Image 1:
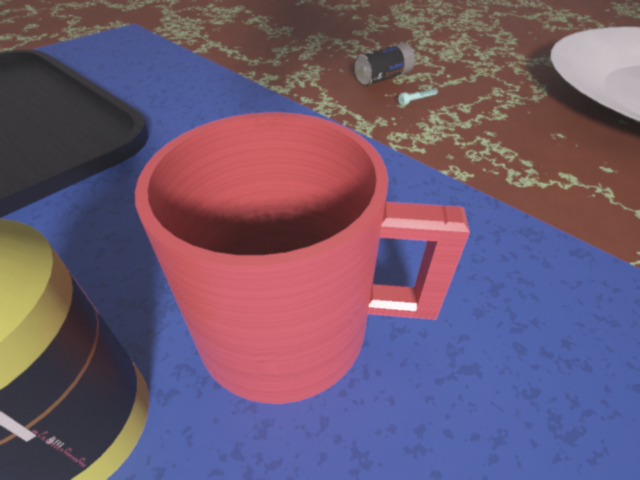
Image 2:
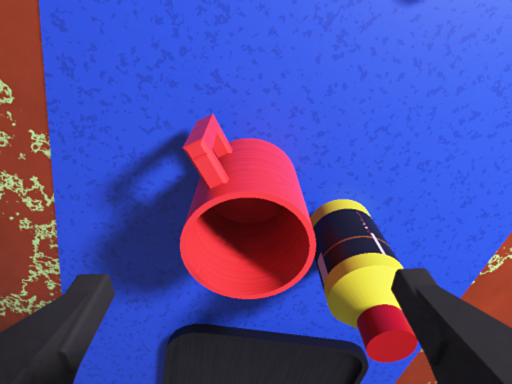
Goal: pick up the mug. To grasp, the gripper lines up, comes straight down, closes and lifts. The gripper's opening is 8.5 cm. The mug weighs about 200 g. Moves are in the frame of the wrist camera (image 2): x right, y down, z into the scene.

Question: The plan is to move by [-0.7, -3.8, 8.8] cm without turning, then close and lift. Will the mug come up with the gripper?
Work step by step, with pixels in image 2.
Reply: Open fingertips: [170, 174] and [314, 172]
Their height above the table: 5.8 cm
Way in: clear.
The fingers overlap it by 2.6 cm from their tips.
Width at the pads: 4.8 cm
Once gripped, the pads press on it head-on.
Weight: about 200 g
Center of mass: [244, 200], 3.1 cm horizontally from the middle of where it's gripped
The pads can hold that.
Answer: Yes

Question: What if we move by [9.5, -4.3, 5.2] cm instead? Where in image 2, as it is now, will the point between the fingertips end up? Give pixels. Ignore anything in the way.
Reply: [454, 159]

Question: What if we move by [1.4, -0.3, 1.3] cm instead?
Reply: [293, 263]

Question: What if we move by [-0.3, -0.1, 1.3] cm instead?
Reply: [243, 267]

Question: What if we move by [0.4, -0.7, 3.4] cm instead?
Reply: [264, 240]

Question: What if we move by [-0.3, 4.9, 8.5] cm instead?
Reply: [249, 323]

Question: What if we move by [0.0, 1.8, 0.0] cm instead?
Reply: [253, 341]

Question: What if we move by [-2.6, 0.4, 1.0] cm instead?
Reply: [176, 285]

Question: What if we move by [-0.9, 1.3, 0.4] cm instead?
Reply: [224, 319]
